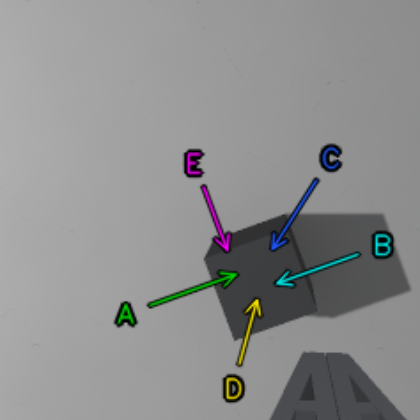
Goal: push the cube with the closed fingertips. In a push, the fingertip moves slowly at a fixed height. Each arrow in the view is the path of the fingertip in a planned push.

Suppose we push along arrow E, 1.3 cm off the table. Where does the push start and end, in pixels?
From (203, 186) to (227, 249)

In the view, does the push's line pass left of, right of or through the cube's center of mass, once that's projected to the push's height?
Left of it

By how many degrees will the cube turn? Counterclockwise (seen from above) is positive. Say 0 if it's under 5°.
8
